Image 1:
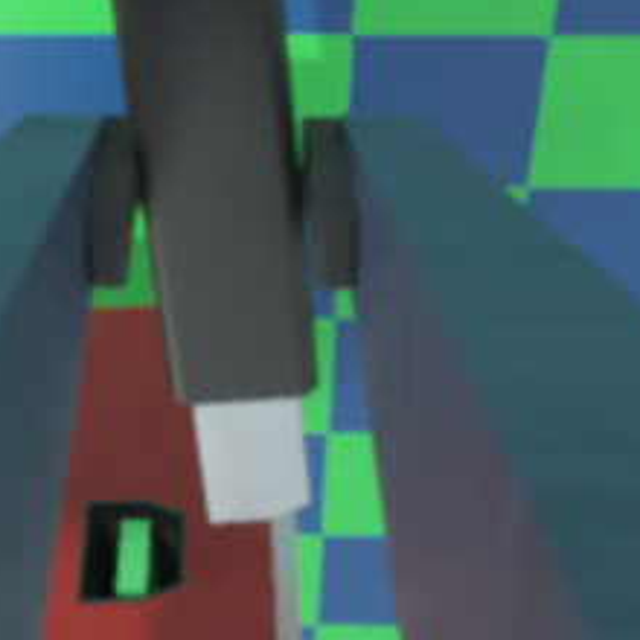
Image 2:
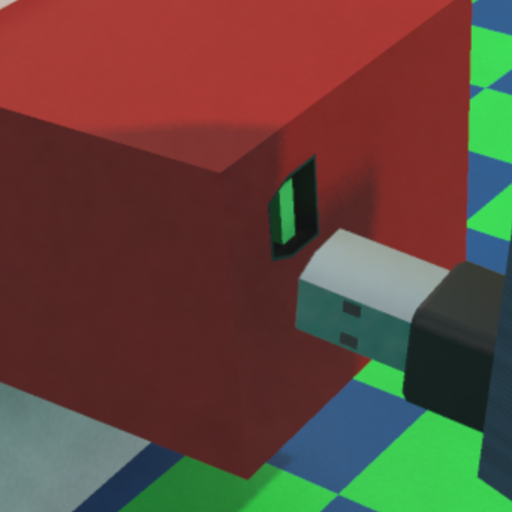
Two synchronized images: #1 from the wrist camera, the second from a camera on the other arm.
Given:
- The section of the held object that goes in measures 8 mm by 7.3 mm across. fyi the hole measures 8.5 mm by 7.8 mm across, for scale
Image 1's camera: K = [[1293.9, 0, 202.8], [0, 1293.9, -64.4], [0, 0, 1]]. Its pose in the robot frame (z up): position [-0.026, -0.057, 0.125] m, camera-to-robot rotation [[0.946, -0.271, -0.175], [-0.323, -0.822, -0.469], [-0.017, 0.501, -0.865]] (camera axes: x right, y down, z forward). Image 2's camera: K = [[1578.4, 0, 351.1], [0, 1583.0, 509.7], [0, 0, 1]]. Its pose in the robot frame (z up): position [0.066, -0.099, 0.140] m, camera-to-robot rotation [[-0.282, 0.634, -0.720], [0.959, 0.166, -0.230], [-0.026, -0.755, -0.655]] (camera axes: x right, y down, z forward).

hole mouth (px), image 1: [132, 549]
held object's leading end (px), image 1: [259, 479]
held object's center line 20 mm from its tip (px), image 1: [233, 264]
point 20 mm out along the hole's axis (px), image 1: [110, 377]
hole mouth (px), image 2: [293, 213]
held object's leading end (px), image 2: [315, 282]
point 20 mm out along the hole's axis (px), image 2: [471, 267]
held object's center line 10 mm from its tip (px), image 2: [411, 321]
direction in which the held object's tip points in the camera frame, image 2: [-0.87, -0.39, 0.30]
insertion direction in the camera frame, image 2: [-0.85, -0.33, 0.42]
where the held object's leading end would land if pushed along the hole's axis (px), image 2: [231, 255]
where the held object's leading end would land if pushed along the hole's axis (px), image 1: [263, 556]
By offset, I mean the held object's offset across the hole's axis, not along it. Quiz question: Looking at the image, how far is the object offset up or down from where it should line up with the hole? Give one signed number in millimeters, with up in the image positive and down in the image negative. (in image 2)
-6 mm
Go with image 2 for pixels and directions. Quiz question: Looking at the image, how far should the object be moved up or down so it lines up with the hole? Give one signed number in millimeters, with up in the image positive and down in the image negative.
+6 mm
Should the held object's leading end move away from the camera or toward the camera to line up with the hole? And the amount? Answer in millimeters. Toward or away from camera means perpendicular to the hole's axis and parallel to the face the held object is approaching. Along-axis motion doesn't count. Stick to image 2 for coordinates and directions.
9 mm away
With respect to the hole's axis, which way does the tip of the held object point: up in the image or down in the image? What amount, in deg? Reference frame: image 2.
4° up
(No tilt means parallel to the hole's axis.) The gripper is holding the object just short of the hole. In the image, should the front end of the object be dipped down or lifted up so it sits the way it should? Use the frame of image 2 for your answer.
down
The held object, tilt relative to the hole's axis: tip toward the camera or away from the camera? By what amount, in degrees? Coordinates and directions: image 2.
7° toward
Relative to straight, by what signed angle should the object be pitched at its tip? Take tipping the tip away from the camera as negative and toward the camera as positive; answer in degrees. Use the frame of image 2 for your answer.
-7°
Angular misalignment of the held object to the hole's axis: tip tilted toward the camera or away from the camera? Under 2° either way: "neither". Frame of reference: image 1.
toward
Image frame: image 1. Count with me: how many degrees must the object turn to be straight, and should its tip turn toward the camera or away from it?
7 degrees, away from the camera.
